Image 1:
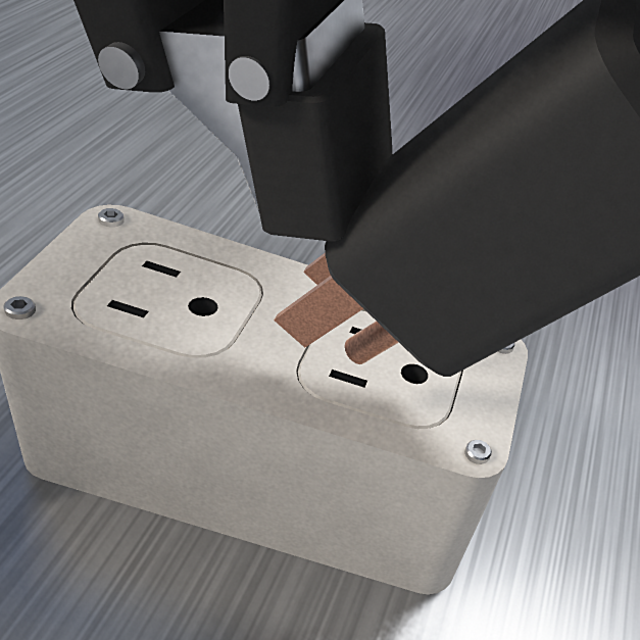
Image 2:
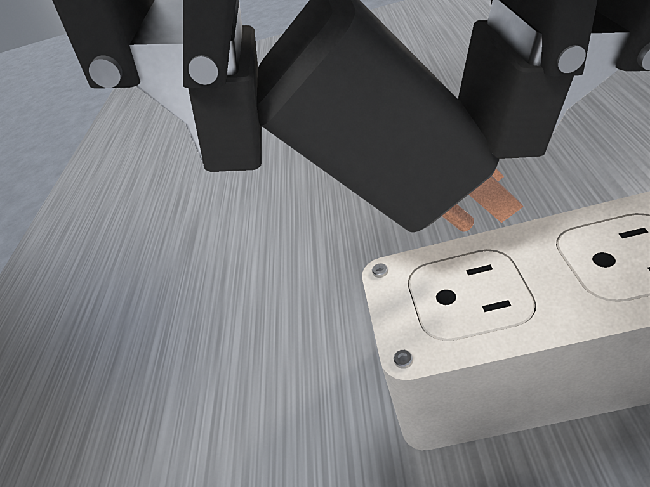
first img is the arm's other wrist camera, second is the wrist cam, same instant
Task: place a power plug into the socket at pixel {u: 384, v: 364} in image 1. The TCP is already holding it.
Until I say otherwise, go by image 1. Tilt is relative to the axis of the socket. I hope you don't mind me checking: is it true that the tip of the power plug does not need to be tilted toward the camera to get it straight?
No

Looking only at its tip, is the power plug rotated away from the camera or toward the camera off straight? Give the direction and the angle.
Away from the camera, 7°

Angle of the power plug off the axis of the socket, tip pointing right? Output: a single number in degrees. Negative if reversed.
-33

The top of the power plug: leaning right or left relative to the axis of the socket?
Right

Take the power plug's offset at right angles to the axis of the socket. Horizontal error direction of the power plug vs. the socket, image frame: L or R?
L

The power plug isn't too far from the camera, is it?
No, it isn't.

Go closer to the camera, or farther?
Farther.
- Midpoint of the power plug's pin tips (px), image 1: [327, 328]
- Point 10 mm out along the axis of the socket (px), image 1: [394, 325]
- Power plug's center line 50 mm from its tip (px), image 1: [582, 158]
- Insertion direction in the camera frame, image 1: [-0.25, 0.67, 0.70]
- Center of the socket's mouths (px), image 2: [468, 291]
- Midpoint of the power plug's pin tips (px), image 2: [485, 210]
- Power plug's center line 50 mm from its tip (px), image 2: [345, 90]
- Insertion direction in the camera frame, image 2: [0.23, 0.70, 0.67]
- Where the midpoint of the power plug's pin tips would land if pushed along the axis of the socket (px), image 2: [486, 252]
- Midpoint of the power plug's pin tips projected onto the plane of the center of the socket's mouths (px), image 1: [317, 393]

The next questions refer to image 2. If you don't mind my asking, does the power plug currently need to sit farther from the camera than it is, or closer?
closer

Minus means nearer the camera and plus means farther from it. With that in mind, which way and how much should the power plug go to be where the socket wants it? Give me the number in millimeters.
-14.2 mm
